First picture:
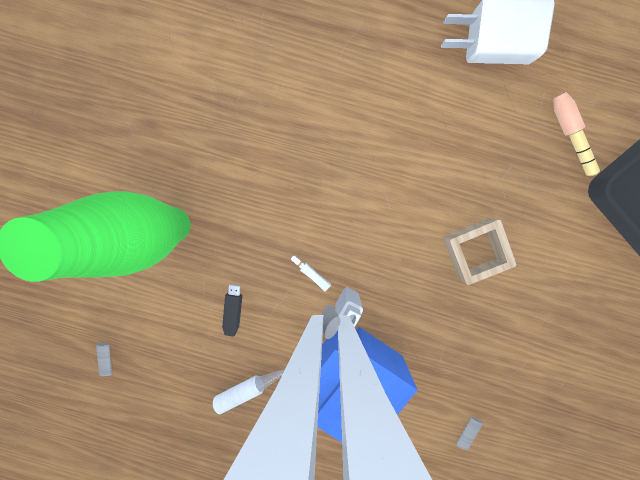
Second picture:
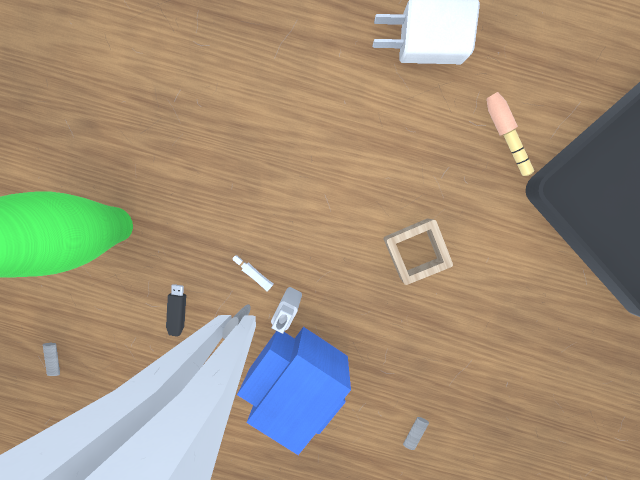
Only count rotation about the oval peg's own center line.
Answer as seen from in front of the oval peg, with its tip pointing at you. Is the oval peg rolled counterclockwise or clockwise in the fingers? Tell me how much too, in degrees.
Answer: counterclockwise, 31 degrees
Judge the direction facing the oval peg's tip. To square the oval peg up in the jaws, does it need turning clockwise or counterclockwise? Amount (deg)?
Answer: clockwise, 31 degrees
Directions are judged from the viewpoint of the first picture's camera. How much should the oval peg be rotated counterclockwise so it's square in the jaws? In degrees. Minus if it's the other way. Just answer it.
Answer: 31
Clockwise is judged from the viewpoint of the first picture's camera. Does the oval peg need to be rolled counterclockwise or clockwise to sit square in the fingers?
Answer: counterclockwise
